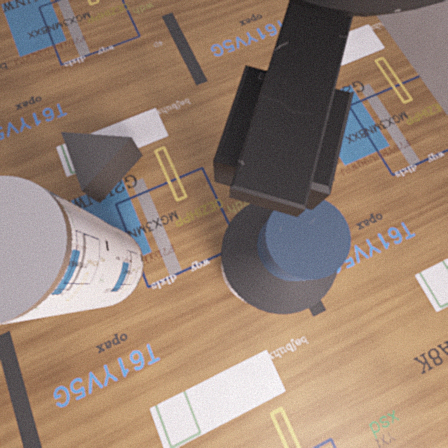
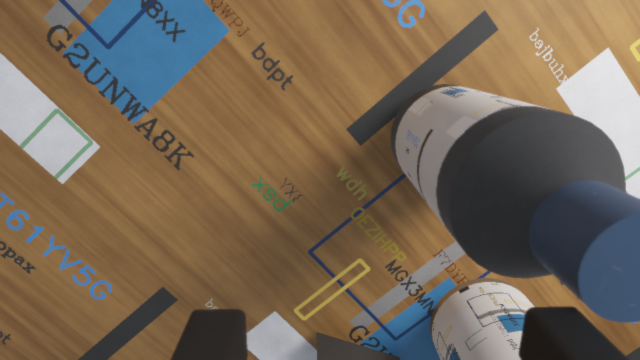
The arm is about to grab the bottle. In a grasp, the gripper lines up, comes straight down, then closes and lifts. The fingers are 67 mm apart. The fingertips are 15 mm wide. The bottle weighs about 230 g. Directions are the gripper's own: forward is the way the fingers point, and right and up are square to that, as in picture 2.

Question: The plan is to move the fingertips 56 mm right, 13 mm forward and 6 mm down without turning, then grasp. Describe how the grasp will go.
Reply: The fingers miss it, and close on air.
